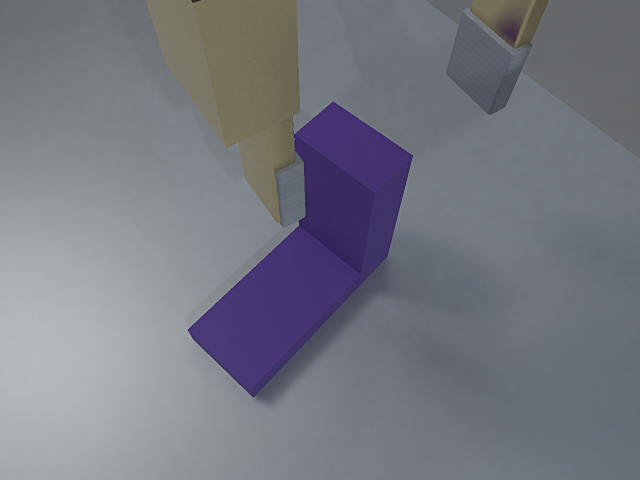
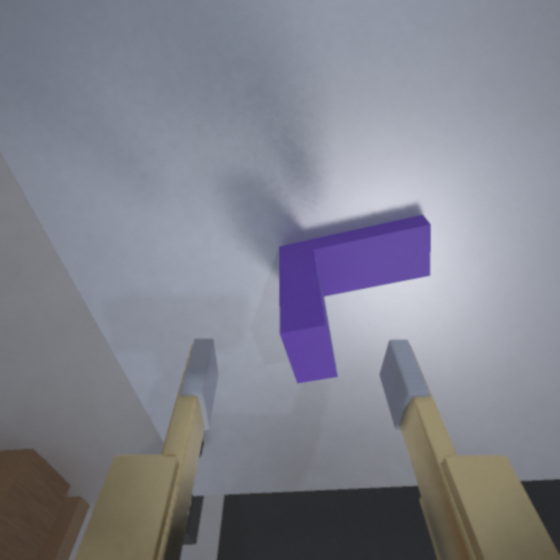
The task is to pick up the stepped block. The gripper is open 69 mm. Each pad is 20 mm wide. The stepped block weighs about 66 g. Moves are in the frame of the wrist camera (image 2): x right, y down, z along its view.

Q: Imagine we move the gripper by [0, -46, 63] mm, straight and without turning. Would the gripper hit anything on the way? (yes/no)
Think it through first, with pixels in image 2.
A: Path of the gripper's tip: [300, 357] to [293, 255]
Height above the table: 78 mm to 0 mm
After 67 mm, a finger hits the stepped block at [358, 252].
Answer: yes

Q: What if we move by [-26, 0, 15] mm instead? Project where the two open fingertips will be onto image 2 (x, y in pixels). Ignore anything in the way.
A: [166, 349] and [316, 350]

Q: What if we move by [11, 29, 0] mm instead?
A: [242, 427] and [409, 427]
